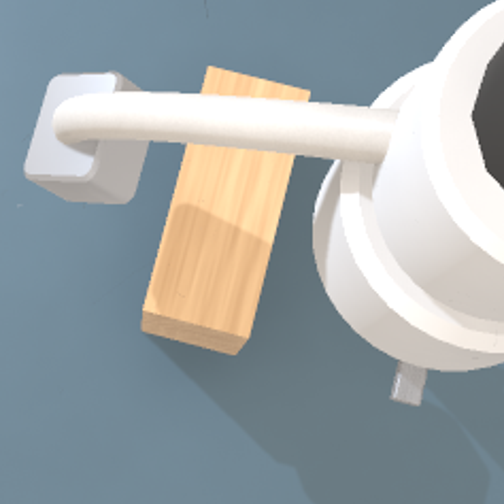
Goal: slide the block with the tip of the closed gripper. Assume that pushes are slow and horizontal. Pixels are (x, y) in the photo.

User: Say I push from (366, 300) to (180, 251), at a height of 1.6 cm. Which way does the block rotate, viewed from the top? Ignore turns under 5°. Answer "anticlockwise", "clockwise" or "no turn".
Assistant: clockwise

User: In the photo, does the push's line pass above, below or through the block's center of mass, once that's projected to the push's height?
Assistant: Below it

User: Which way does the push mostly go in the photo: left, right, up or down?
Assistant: left
